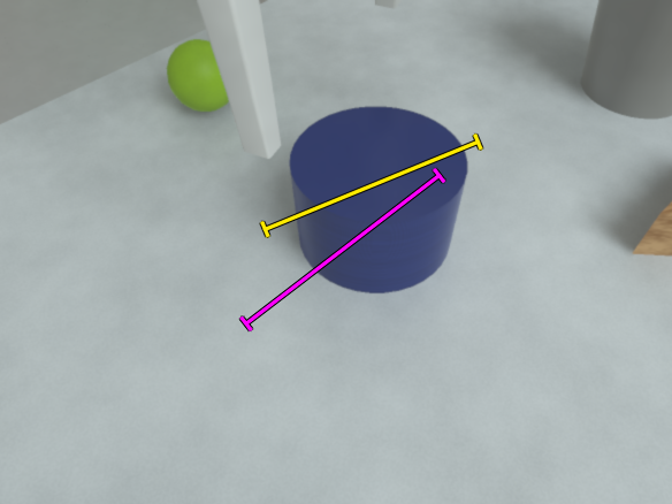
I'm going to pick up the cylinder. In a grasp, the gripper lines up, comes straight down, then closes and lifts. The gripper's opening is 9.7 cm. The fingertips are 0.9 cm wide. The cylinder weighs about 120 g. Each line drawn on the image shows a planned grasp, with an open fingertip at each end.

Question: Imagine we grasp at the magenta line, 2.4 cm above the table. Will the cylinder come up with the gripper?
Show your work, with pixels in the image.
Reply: Open fingertips: (246, 323) and (439, 175)
Way in: a finger hits the cylinder at (436, 138).
Answer: No
